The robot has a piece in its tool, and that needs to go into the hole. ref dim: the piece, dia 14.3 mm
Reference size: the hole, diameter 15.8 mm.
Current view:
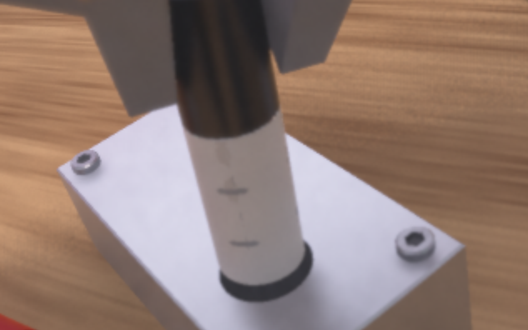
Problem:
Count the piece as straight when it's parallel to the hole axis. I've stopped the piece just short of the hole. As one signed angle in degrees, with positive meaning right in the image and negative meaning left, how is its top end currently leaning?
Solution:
5°
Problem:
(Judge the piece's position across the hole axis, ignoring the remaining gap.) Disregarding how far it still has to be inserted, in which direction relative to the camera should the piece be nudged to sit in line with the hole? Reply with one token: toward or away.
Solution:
toward
